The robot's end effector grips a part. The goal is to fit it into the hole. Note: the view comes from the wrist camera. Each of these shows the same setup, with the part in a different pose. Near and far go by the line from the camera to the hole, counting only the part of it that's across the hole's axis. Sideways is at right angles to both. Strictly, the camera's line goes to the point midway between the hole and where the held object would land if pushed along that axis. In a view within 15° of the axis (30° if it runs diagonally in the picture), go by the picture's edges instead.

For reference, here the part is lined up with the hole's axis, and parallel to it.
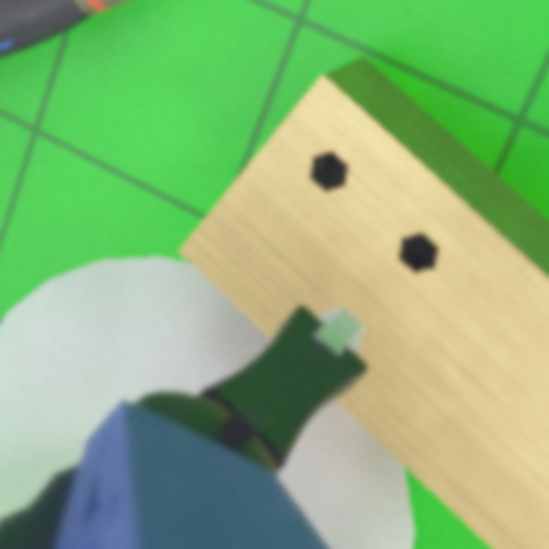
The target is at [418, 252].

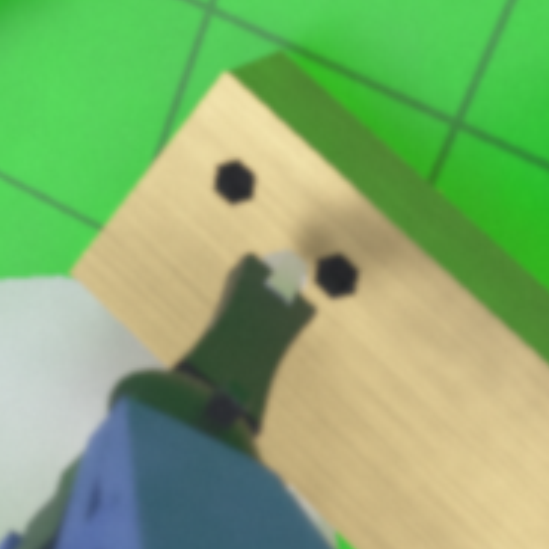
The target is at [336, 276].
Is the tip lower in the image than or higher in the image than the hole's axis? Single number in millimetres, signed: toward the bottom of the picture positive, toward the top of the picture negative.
-1.4

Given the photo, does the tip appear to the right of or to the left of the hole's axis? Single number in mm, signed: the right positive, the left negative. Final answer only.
-4.0

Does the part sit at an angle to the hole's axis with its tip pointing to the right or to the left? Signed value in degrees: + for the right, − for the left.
-7.4

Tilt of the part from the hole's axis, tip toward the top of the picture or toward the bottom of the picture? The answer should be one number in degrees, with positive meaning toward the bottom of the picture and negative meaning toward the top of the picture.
-6.8

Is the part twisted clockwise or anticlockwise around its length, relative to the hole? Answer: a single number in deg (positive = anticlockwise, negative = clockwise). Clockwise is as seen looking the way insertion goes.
-2.9
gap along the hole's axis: 4.5 mm

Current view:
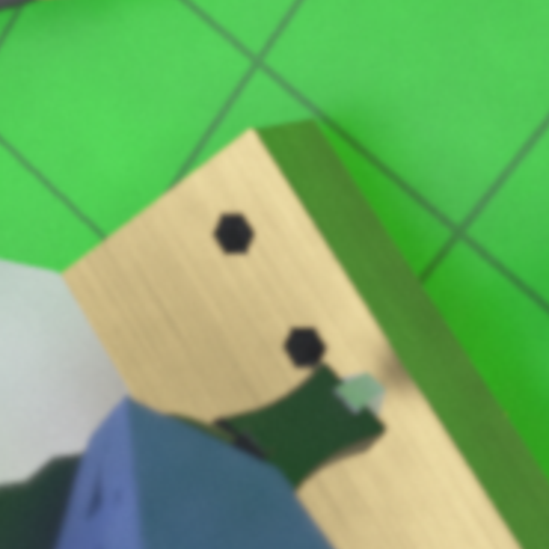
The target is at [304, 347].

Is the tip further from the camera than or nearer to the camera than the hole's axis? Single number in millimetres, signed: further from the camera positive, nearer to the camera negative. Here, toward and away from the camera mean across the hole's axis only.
-5.7

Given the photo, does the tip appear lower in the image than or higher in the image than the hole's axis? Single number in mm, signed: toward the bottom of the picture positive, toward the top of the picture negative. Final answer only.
7.1

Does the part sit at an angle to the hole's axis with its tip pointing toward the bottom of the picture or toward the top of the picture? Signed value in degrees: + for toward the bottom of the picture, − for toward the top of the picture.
0.3

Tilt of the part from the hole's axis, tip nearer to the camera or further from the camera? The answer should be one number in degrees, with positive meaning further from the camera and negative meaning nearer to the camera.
1.7

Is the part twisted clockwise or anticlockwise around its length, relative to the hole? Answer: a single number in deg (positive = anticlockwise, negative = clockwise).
12.8
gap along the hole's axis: 5.2 mm

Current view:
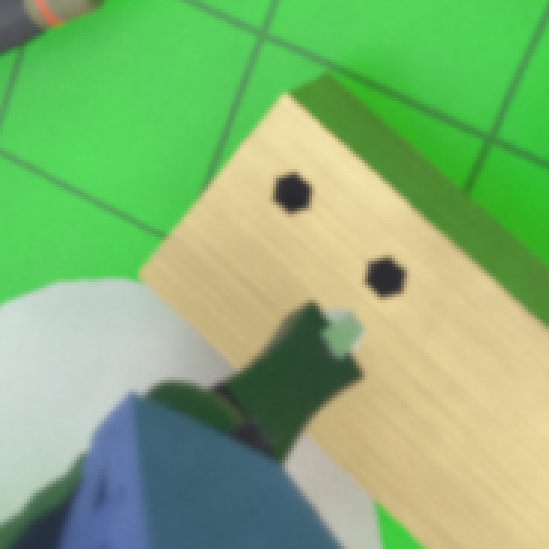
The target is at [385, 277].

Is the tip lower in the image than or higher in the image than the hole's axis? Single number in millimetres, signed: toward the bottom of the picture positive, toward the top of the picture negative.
-1.0

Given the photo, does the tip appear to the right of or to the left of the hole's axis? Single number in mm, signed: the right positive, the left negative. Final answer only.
1.4

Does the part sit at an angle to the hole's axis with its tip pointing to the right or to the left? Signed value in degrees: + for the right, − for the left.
0.9

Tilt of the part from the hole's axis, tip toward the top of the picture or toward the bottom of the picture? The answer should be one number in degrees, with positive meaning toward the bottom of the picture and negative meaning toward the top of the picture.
0.0

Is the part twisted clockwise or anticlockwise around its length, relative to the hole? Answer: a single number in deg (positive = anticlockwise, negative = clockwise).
-14.9
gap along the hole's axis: 21.3 mm

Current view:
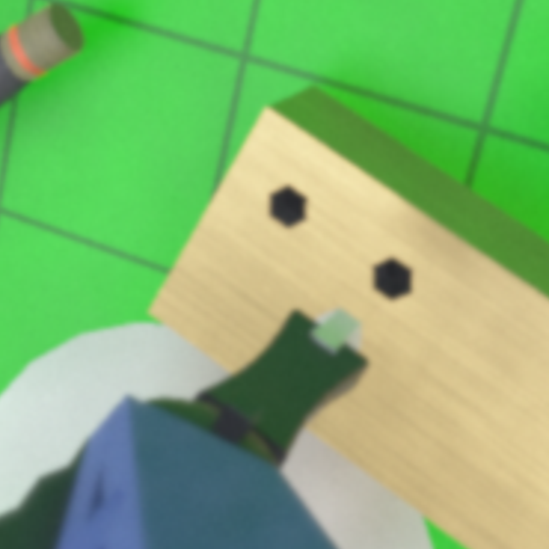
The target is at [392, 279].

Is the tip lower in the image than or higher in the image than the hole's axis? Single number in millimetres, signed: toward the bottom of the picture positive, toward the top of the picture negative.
0.0

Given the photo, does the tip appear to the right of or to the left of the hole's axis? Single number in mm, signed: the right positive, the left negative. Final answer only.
0.0

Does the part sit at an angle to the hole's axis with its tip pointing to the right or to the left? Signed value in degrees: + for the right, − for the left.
0.0

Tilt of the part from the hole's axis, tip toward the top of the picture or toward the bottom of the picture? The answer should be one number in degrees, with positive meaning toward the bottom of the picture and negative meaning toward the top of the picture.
-0.1

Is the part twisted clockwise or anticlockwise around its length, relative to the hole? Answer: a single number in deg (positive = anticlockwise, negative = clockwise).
0.0
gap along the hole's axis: 18.7 mm
